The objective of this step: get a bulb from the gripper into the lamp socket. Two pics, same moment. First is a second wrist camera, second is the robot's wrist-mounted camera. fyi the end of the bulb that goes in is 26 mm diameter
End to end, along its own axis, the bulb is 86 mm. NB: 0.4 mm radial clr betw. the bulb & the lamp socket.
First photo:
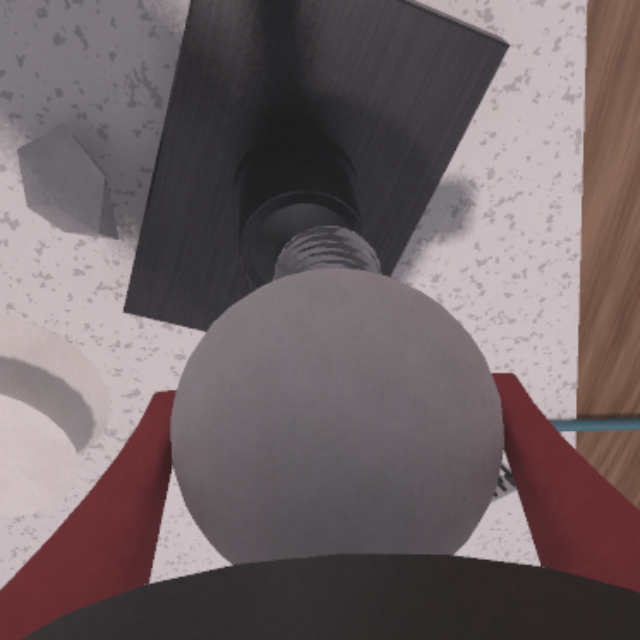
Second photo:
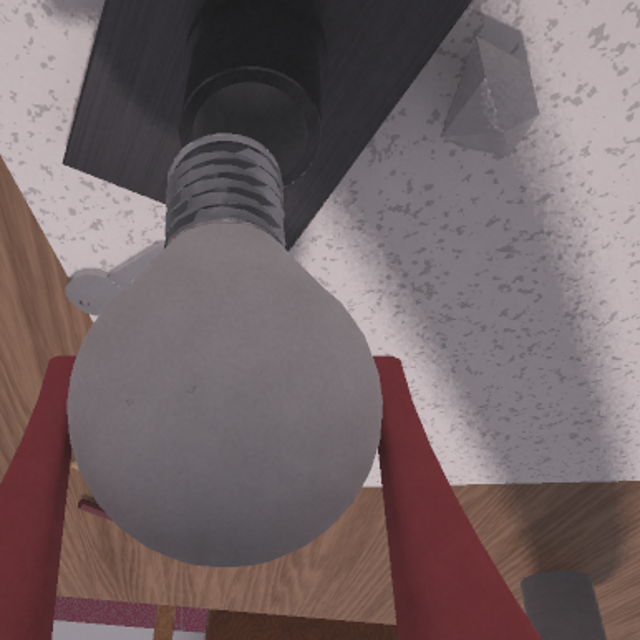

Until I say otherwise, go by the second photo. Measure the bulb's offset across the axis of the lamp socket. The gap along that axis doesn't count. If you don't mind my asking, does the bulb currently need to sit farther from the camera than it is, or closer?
closer

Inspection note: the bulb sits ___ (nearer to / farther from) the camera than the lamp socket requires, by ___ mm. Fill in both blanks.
Farther from, 1.7 mm

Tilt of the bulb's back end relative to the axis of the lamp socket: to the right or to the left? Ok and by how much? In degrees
Right, 4.2°

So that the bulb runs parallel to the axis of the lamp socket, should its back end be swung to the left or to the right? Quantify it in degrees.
Left, 4.2°

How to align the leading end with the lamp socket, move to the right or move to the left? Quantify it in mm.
Right, 4.8 mm

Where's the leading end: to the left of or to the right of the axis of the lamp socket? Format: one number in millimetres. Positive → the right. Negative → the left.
-4.8

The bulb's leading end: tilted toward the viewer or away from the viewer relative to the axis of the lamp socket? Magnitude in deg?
Toward, 4.8°

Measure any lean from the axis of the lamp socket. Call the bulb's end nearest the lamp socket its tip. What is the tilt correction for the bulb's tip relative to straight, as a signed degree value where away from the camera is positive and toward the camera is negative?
+4.8°
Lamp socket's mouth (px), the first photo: (303, 251)
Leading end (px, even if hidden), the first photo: (327, 272)
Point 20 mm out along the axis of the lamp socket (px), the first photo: (309, 295)
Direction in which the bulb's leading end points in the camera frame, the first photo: [-0.01, -0.60, 0.80]
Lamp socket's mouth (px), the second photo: (249, 137)
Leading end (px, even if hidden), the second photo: (224, 178)
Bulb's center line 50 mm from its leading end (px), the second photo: (224, 368)
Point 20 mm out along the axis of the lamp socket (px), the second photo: (245, 193)
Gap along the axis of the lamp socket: 13.3 mm
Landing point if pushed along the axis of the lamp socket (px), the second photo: (228, 142)
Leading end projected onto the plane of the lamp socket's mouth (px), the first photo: (322, 245)

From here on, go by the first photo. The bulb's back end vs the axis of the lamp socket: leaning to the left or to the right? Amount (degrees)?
Left, 3.5°

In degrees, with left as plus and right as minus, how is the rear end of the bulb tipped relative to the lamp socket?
+3.5°
